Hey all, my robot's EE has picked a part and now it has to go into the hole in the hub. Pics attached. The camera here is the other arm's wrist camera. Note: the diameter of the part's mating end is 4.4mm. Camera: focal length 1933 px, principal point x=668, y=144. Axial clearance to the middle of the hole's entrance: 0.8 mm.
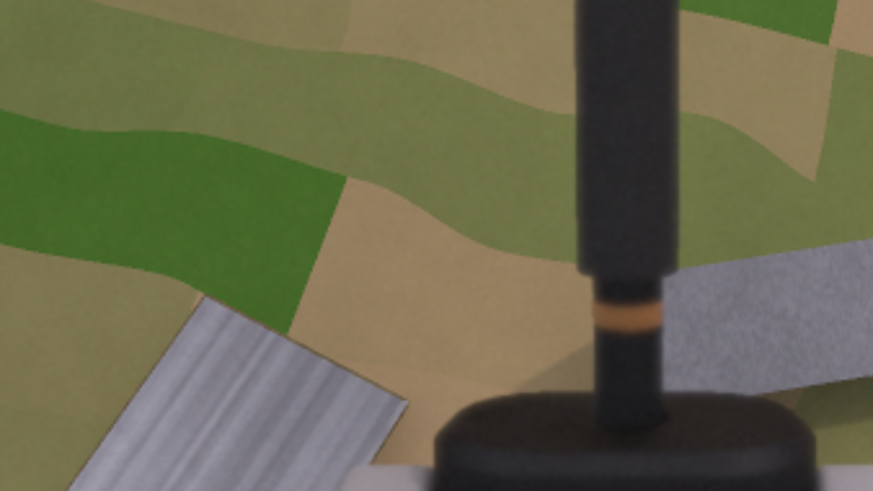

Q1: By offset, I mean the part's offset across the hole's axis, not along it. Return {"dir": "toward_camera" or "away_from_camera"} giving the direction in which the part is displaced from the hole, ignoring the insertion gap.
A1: {"dir": "toward_camera"}
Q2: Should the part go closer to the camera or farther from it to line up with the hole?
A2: Farther
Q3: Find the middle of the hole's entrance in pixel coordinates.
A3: x=631, y=416
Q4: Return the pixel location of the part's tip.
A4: x=628, y=417
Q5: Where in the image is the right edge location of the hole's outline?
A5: x=669, y=416
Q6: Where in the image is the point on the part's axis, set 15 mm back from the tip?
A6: x=627, y=189
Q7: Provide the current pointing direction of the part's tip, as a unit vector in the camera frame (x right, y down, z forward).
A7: [0.00, 0.98, 0.18]
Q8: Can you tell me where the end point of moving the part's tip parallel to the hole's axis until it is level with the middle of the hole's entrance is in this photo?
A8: x=628, y=429
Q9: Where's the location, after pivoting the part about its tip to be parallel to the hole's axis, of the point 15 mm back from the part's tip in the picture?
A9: x=627, y=189
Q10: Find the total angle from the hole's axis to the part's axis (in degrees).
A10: 0.0°
